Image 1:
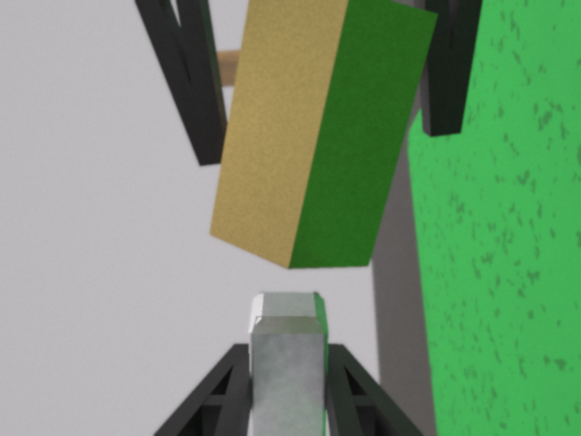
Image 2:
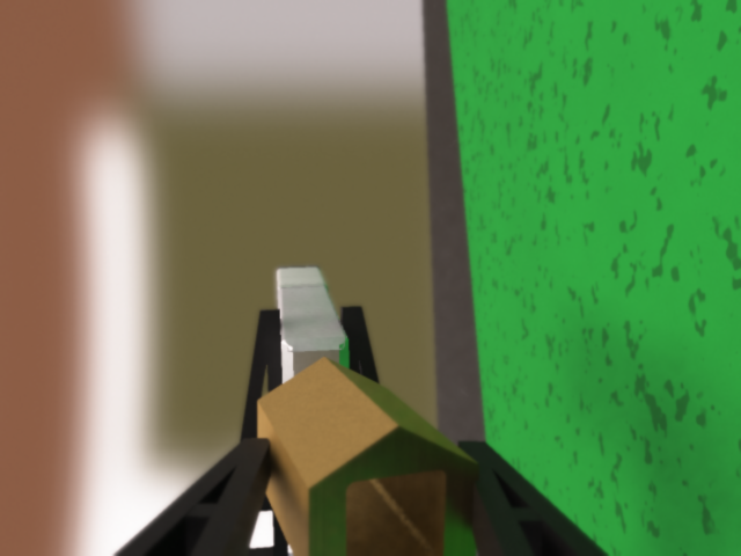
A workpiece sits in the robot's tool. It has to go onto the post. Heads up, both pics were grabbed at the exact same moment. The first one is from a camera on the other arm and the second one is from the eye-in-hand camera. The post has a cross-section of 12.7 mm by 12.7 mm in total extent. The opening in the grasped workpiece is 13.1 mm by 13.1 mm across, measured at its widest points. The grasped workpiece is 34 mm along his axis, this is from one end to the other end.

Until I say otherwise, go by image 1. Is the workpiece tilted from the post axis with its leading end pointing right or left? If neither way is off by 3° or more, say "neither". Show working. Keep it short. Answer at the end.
Leading end at (290, 236)
30 mm back along its center line: (336, 26)
If it were straight, that would be at (290, 22)
The difference has a component of 45.6 px right
At about 7.58 px/mm, that's 45.6 / 7.58 = 6.0 mm
Its tail end leans asin(6.0 / 30) = 12° that way, so its leading end points left
Final answer: left

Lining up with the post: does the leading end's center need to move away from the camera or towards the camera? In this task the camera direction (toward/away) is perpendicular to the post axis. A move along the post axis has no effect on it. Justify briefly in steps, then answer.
Image 1: leading end at (290, 236), post at (288, 303)
Image 2: leading end at (323, 430), post at (316, 373)
Let g be the gap along the axis, d the offset away from image 1's camera, and s the offset to the right in image 1
s ≈ 0.2 mm
In image 1 it looks 10.0 mm out along the axis: 0.89 g + 0.46 d = 10.0
In image 2 it looks 9.6 mm out along the axis: 0.3 g - 0.94 d + 0.16 s = 9.6
Solving: g = 14.2 mm, d = -5.7 mm
Final answer: away

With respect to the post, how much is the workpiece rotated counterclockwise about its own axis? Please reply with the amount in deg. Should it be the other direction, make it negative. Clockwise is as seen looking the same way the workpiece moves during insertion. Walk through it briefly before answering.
Across its leading end, its midline runs from (216, 221) to (363, 250)
Matched to the post, that would run from (215, 221) to (363, 250)
So it's rolled about 2° clockwise
Final answer: -2
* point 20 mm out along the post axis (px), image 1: (288, 188)
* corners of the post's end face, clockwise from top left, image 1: (259, 289), (318, 290), (321, 319), (255, 318)
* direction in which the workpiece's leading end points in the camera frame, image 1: [-0.20, 0.93, 0.31]
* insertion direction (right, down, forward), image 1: [0.00, 0.95, 0.32]
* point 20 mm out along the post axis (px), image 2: (324, 409)
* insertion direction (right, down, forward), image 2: [-0.13, -0.16, 0.98]
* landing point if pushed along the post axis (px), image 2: (318, 402)
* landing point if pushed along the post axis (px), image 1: (289, 320)
